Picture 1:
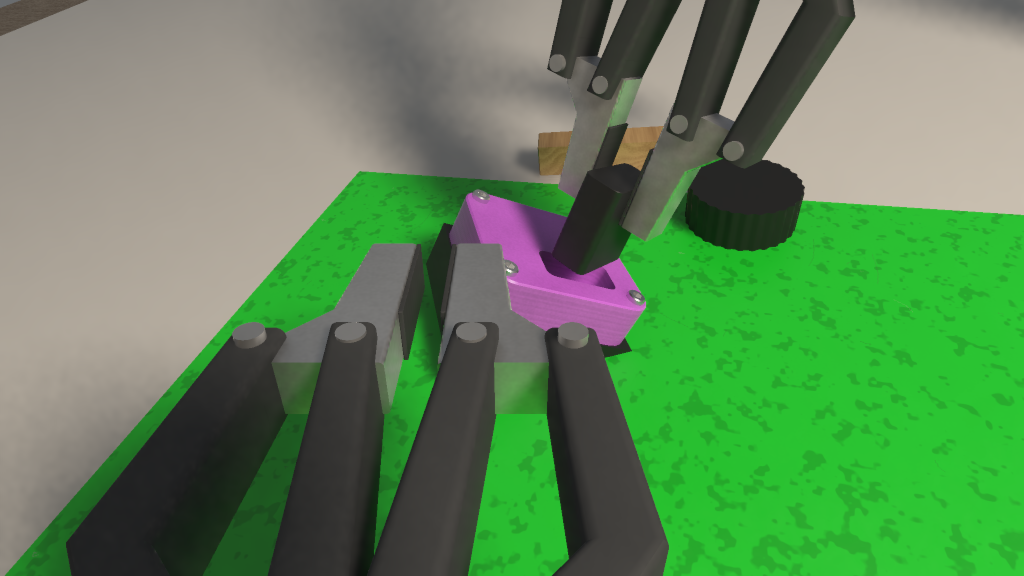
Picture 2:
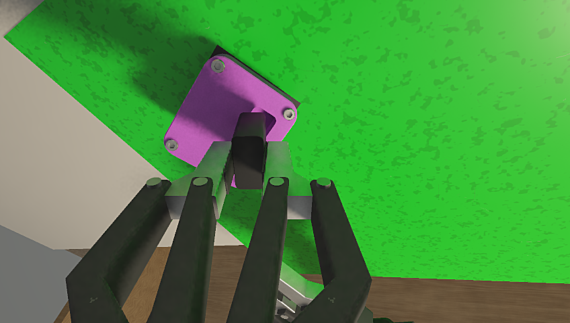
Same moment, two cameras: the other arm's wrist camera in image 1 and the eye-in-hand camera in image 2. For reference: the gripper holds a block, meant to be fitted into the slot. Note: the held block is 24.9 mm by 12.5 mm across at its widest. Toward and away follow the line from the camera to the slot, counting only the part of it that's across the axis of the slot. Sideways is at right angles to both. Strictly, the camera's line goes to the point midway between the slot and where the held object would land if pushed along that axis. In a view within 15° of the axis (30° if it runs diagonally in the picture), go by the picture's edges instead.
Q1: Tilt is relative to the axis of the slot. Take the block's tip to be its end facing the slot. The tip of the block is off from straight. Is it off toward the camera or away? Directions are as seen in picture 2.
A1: toward

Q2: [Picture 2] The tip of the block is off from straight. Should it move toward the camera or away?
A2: away

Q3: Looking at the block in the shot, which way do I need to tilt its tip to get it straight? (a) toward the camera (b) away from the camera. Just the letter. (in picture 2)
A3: b

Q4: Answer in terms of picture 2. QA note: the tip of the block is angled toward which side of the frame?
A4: Right

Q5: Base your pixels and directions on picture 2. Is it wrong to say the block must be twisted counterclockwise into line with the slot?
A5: Yes

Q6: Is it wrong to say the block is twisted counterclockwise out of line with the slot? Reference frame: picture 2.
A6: No
